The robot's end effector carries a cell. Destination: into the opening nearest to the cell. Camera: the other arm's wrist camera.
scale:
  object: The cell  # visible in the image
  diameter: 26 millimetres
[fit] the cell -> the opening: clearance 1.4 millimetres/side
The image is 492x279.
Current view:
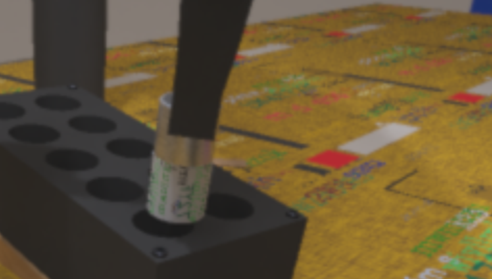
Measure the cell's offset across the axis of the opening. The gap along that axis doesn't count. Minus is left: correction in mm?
-4.9 mm
